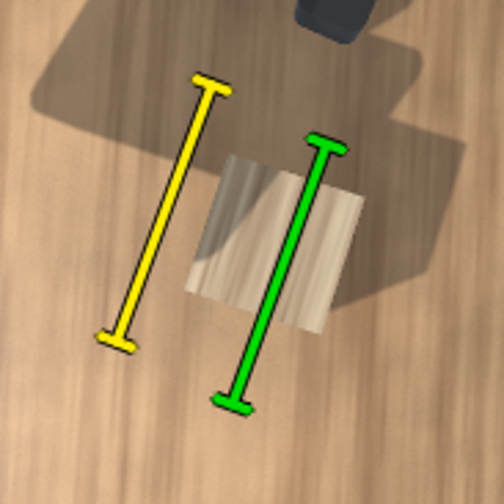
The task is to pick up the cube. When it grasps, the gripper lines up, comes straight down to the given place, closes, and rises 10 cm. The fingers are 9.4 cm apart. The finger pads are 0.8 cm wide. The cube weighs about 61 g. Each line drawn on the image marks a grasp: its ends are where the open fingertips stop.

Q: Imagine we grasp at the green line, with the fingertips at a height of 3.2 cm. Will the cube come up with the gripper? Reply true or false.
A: true
